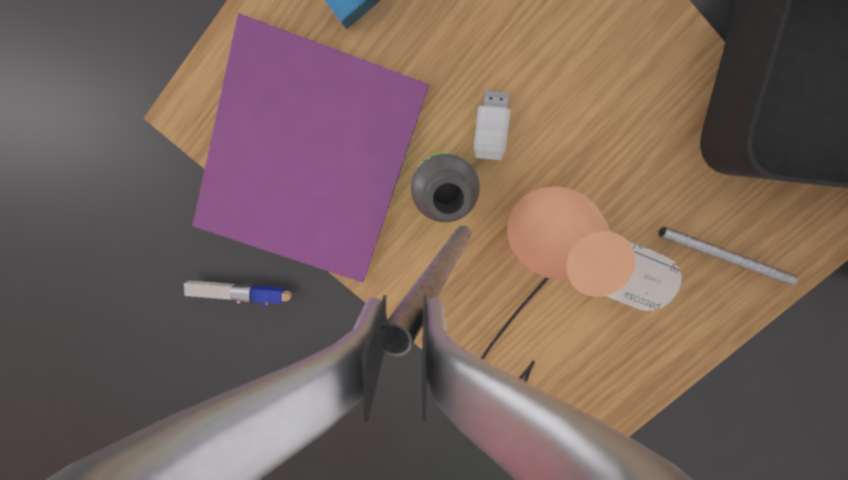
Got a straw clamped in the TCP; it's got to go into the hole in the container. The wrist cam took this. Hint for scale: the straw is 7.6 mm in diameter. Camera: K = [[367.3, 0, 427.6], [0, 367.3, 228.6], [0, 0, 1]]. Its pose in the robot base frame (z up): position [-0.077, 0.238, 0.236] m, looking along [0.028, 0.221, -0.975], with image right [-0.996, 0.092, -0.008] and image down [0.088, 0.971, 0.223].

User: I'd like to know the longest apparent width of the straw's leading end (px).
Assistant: 17 px
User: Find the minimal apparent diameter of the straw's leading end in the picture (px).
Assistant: 16 px
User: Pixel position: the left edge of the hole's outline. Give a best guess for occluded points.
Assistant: [432, 198]
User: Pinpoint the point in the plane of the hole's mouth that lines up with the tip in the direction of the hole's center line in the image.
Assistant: [462, 231]
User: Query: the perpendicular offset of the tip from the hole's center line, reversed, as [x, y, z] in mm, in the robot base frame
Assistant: [5.3, -15.9, 0.0]
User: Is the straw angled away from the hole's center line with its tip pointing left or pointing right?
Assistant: Right
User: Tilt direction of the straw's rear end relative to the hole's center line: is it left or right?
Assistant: Left
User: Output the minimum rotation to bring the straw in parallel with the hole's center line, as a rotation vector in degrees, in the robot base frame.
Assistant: [-1, -14, 0]
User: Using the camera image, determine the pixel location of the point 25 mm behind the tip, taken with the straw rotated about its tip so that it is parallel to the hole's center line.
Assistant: [468, 248]
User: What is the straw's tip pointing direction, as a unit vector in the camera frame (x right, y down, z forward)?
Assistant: [0.24, -0.22, 0.94]
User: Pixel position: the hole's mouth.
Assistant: [448, 198]
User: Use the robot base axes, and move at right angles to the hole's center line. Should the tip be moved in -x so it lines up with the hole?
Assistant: No
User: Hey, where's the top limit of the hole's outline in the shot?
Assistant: [448, 182]
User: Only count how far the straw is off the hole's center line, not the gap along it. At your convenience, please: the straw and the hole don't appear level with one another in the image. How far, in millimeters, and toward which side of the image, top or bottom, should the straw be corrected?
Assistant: Toward the top, 15.4 mm
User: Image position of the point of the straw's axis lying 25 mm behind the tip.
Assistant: [453, 248]
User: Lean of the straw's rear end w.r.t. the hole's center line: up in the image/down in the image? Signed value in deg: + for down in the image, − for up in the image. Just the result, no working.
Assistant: 0.5
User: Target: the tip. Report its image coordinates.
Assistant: [463, 233]
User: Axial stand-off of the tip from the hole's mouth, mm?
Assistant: Hard to tell from nearly end-on: probably 0 to 14 mm. A look from the side would settle it.
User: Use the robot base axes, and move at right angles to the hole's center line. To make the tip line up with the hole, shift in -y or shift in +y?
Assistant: -y
